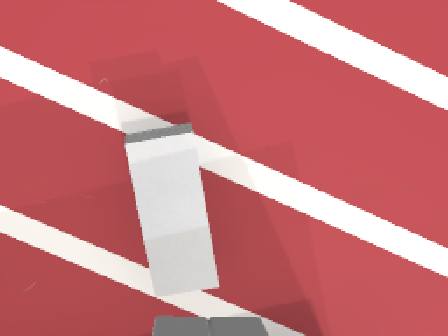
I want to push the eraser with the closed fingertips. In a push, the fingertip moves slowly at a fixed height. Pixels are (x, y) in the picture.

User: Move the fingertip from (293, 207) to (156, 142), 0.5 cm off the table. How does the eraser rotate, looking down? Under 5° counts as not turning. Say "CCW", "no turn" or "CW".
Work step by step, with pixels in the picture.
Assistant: In the picture, it goes mostly left.
The center of mass is at (172, 211).
The push's line passes above the center of mass.
Pushing left, above the center of mass, turns it counterclockwise.
Answer: CCW
